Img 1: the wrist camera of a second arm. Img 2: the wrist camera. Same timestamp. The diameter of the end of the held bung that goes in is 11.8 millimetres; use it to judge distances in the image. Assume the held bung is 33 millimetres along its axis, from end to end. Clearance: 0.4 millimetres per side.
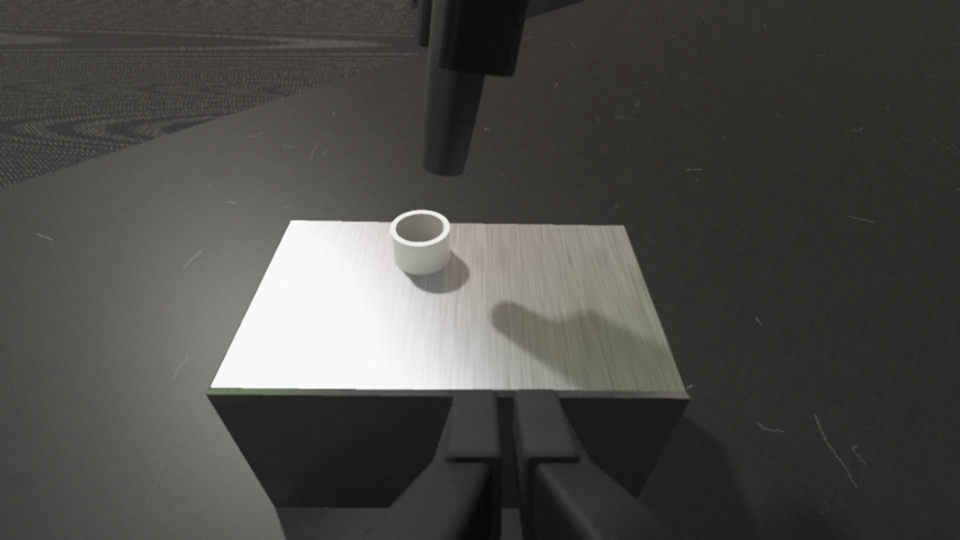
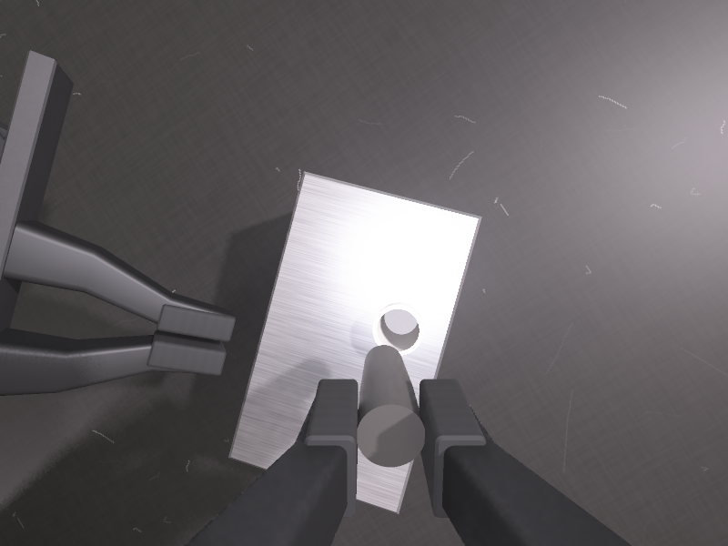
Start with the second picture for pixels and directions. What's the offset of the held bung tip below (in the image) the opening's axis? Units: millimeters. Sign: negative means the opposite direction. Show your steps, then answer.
Leading end at [383, 362], opening at [398, 330]
Gap along the axis ≈ 17.9 mm
Pushed straight in, it lands at [387, 349]
Its miss has a component of 19.8 px toward the bottom of the picture
Scale that way ≈ 3.39 px/mm
Offset = 19.8 / 3.39 = 5.8 mm
=> 5.8
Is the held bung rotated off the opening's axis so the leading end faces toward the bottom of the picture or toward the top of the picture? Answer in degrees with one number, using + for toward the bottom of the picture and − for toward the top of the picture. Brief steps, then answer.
Leading end at [383, 362]
30 mm back along its center line: [390, 426]
If it were straight, that would be at [372, 397]
The difference has a component of 29.8 px toward the bottom of the picture
At about 5.33 px/mm, that's 29.8 / 5.33 = 5.6 mm
Its rear end leans asin(5.6 / 30) = 11° that way, so its leading end points toward the top of the picture
=> -11
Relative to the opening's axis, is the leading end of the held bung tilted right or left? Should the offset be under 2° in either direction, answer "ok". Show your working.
Leading end at [383, 362]
30 mm back along its center line: [390, 426]
If it were straight, that would be at [372, 397]
The difference has a component of 17.3 px right
At about 5.34 px/mm, that's 17.3 / 5.34 = 3.2 mm
Its rear end leans asin(3.2 / 30) = 6° that way, so its leading end points left
=> left
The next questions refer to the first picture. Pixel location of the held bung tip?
[442, 167]
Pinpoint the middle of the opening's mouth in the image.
[420, 227]
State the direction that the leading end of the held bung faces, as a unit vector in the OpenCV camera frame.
[-0.17, 0.83, 0.53]
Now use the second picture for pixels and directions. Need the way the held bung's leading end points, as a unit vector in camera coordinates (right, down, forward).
[0.00, -0.20, 0.98]
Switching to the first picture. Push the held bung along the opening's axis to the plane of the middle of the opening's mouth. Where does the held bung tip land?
[445, 230]
